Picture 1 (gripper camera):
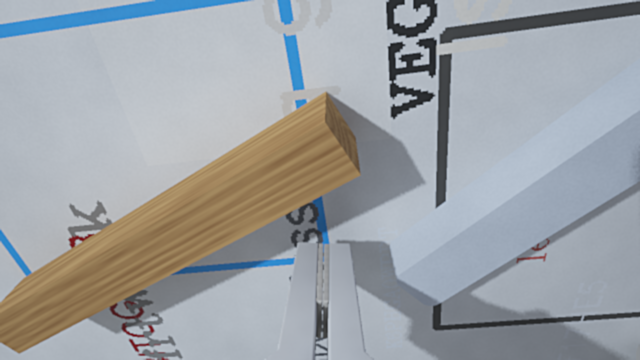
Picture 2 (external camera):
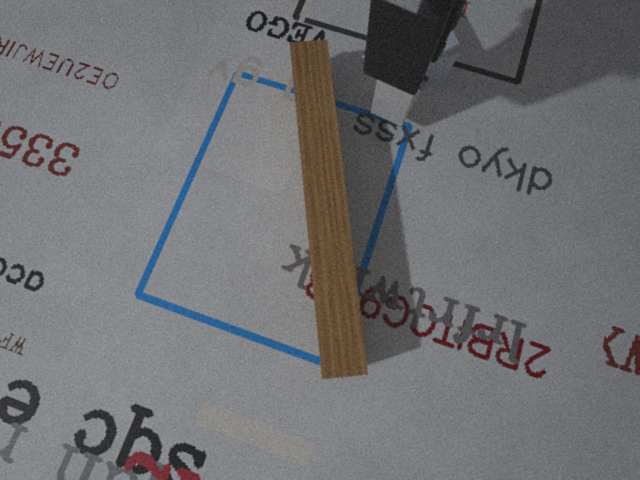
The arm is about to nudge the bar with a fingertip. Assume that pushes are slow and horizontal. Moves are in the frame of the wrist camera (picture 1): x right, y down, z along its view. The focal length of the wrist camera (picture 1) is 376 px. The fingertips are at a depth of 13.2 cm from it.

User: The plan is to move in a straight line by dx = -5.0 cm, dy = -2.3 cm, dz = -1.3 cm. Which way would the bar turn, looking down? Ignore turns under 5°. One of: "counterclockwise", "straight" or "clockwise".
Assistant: counterclockwise

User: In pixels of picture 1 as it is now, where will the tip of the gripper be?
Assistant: (166, 196)

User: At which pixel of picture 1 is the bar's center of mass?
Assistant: (154, 238)
